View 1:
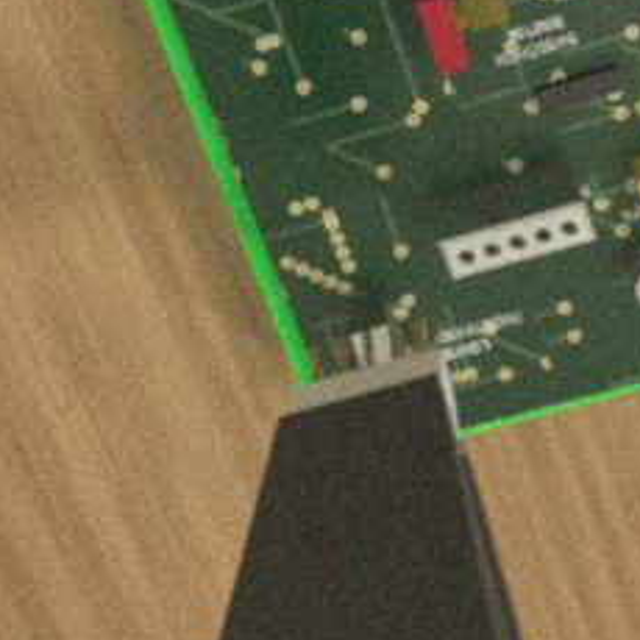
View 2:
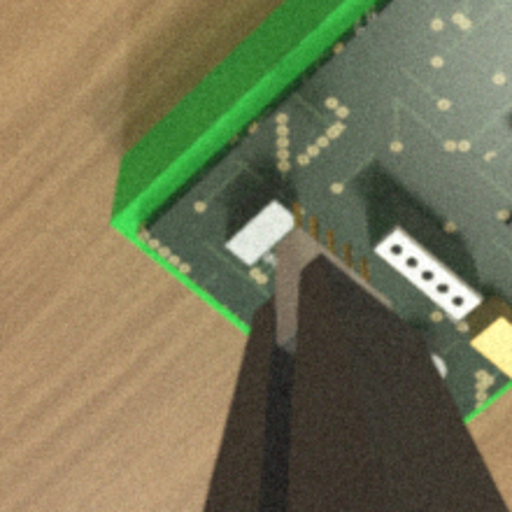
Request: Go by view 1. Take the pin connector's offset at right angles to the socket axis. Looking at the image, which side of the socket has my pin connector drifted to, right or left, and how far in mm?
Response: Left, 15.3 mm
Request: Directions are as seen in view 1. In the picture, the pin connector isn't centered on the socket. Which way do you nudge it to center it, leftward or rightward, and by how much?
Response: Rightward, 15.3 mm
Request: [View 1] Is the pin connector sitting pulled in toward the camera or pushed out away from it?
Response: Pushed out away from the camera, 3.3 mm.
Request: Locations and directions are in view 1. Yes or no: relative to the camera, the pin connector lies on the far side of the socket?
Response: Yes
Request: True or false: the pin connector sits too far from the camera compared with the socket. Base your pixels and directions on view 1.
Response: True
